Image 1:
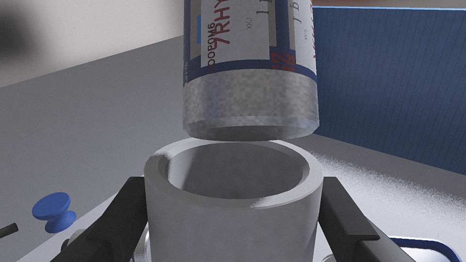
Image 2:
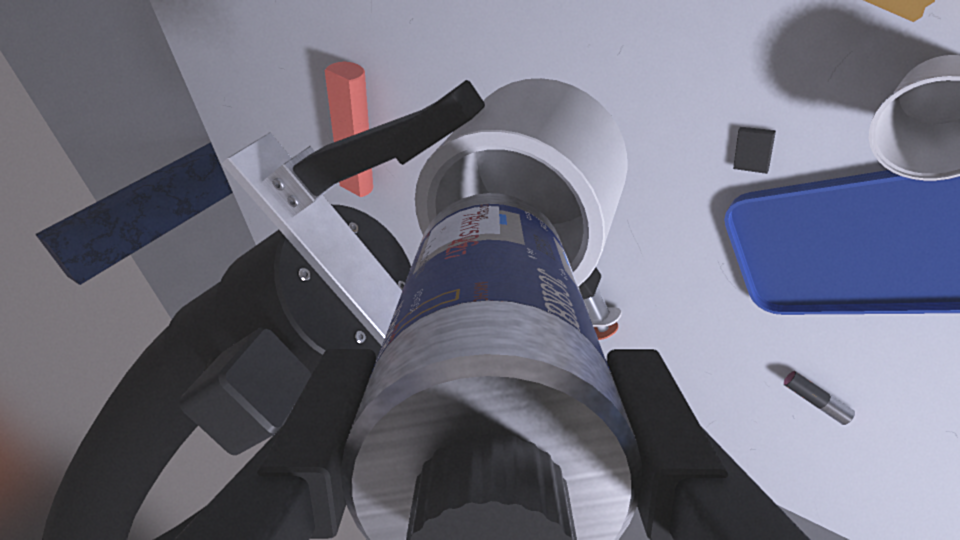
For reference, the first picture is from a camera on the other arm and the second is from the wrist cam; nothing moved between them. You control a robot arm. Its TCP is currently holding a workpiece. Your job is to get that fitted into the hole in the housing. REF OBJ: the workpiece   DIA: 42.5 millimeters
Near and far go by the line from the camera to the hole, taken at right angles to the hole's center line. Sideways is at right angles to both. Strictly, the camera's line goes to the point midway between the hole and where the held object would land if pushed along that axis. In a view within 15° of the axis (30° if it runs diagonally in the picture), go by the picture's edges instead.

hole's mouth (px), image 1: (233, 159)
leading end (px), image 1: (250, 135)
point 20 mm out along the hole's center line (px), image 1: (235, 103)
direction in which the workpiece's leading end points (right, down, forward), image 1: [0.01, 0.99, -0.14]
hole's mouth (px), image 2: (504, 224)
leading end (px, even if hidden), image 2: (490, 262)
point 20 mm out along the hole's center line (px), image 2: (481, 262)
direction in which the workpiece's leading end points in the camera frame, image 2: [0.02, -0.36, 0.93]
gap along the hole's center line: 11 mm
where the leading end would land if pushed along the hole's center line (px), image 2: (501, 242)
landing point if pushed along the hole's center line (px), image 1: (248, 165)
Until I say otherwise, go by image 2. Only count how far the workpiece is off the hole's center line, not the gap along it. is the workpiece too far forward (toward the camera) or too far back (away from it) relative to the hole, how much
too far back, 6 mm
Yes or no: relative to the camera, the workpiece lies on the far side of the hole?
Yes
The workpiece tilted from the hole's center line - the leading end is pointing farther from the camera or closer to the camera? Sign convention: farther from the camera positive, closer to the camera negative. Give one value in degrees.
23.5
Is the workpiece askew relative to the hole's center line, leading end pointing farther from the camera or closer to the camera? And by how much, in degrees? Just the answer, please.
farther, 23.5 degrees
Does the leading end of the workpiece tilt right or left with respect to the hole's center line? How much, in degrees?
left, 9.9 degrees
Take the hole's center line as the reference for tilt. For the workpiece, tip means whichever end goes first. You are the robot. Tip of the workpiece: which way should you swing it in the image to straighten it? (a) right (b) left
a
